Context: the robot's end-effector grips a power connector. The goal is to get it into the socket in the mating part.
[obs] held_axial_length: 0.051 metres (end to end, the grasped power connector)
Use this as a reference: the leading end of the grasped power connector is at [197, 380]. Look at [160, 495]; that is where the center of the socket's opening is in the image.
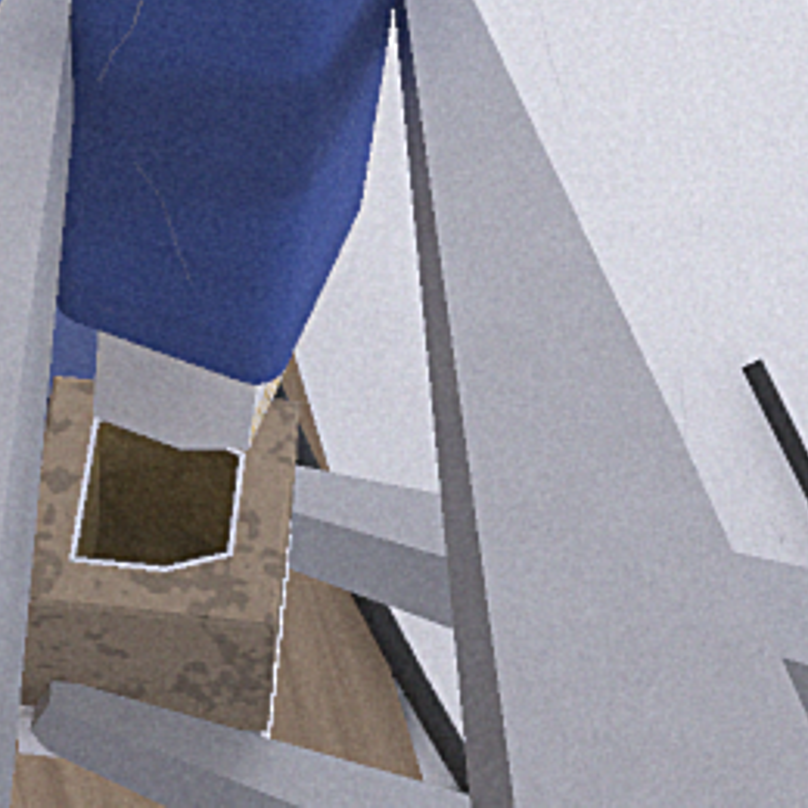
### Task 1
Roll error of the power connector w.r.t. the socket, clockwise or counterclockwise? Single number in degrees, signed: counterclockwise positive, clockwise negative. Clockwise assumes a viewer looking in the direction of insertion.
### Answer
-15
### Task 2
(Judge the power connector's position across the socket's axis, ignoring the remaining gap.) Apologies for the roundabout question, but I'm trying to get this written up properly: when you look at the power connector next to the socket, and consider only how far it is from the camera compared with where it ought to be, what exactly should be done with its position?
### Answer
Move it farther from the camera
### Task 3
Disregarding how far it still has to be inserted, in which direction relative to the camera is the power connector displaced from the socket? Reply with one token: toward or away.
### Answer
toward
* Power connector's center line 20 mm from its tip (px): [218, 192]
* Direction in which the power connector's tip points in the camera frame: [-0.07, 0.73, 0.68]
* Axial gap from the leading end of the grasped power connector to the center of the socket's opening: 26 mm
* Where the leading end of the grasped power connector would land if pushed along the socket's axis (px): [191, 588]
